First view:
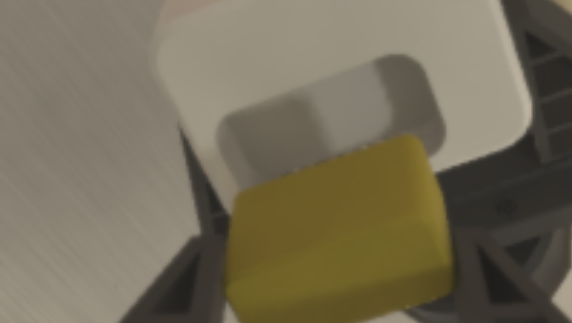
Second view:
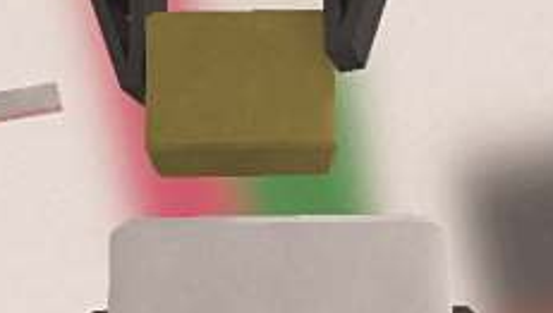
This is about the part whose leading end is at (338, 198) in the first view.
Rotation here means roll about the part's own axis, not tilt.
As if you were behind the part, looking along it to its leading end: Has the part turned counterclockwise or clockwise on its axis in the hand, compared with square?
Counterclockwise
